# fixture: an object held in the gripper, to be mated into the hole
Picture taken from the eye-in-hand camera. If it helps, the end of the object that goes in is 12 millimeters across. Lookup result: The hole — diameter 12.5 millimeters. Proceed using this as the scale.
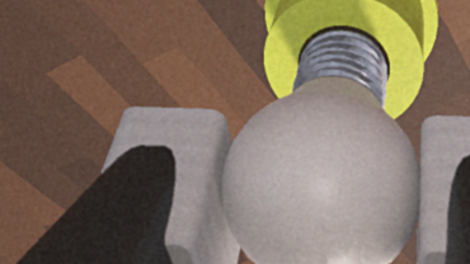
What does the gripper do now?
It's lined up and straight, so slide it straight in.
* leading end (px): x=343, y=67
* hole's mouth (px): x=344, y=66
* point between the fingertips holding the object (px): x=329, y=166
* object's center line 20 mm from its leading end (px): x=328, y=158
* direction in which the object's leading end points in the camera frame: [0.01, -0.66, 0.75]
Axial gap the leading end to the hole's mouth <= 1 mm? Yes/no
yes
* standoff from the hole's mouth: 0.02 cm
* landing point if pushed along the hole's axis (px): x=344, y=66
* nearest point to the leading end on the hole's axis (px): x=344, y=67
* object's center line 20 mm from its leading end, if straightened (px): x=329, y=158
